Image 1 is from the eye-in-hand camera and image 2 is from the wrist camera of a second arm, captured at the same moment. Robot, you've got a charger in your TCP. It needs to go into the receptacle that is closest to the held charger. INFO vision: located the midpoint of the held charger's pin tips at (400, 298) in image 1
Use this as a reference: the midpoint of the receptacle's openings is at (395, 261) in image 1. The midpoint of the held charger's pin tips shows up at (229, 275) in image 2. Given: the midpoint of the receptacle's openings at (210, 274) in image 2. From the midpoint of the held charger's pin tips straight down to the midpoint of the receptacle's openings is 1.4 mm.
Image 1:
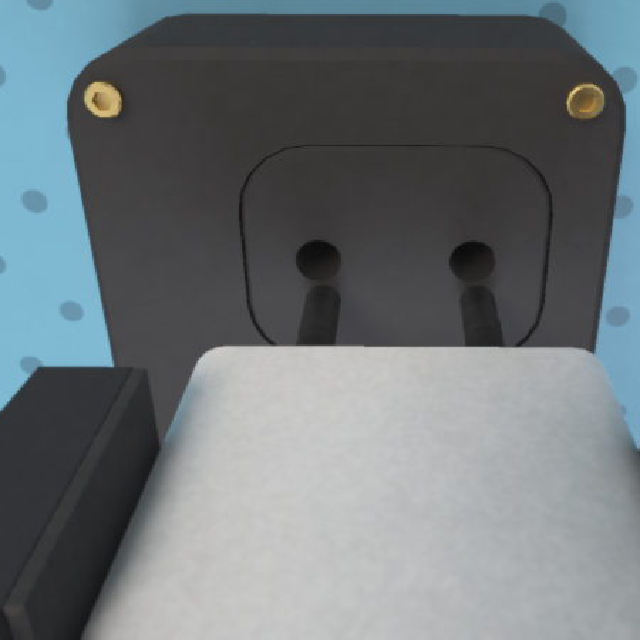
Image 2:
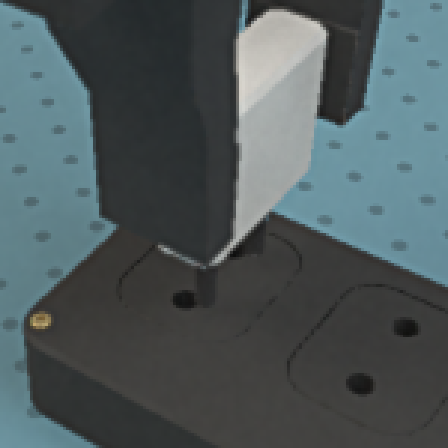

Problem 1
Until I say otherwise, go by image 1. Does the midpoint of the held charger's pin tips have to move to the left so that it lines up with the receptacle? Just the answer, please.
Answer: yes
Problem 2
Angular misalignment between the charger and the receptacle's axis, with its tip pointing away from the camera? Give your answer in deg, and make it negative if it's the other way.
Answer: 0
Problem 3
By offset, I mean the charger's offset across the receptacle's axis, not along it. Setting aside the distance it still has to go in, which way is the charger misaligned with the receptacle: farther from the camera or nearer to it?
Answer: Farther
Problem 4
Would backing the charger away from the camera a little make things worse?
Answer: Yes
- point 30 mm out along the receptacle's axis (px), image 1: (392, 426)
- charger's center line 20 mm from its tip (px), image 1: (399, 403)
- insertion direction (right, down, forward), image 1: [0.01, -0.42, 0.91]
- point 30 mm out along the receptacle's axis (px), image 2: (216, 162)
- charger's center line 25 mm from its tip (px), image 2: (236, 183)
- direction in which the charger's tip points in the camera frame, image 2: [0.03, 0.68, 0.73]
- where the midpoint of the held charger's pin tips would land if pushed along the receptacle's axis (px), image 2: (229, 280)
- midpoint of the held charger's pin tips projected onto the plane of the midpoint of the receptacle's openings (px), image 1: (400, 292)
